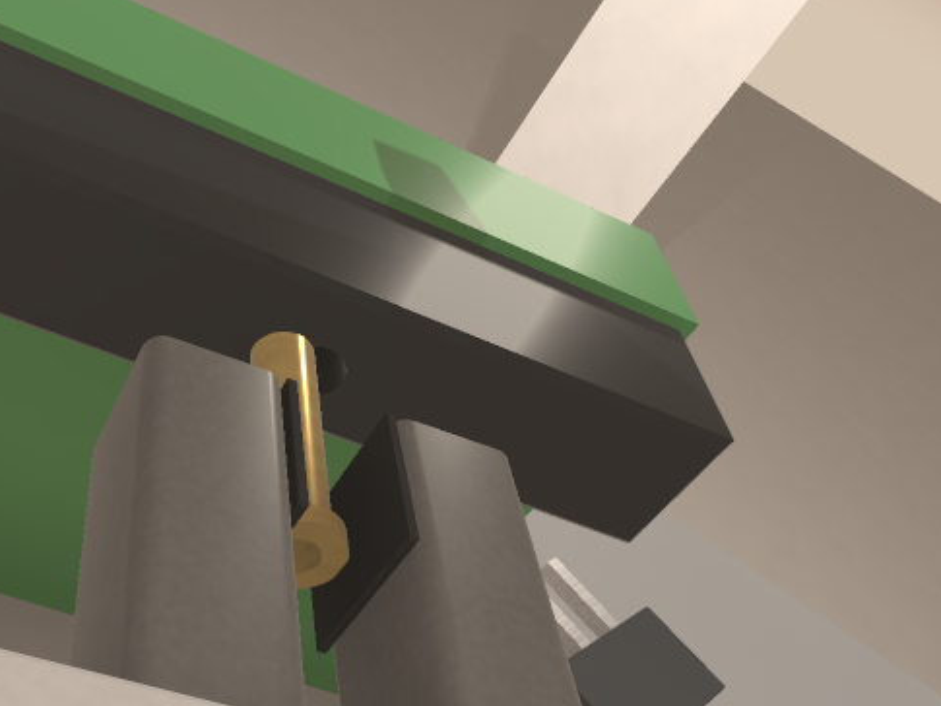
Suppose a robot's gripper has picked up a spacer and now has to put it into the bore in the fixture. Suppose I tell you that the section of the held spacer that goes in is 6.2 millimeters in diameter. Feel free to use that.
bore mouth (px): (315, 371)
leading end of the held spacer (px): (282, 357)
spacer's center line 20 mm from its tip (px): (293, 512)
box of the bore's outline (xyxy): [285, 347, 346, 395]
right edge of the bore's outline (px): (346, 370)
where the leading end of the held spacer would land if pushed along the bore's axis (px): (280, 278)
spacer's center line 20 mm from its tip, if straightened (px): (285, 502)
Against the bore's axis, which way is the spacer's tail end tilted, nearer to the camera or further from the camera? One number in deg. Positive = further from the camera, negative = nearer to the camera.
3.6
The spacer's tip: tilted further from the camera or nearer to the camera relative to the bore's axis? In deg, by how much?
nearer, 3.6 degrees
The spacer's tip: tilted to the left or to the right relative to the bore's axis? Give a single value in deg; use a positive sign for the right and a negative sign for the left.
-1.7
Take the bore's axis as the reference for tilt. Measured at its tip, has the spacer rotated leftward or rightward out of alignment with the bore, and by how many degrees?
Leftward, 1.7°
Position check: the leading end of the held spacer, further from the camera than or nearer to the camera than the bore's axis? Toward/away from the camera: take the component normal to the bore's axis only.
nearer
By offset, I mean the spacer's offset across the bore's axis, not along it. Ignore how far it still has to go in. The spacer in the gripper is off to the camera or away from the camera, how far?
To the camera, 12 mm.
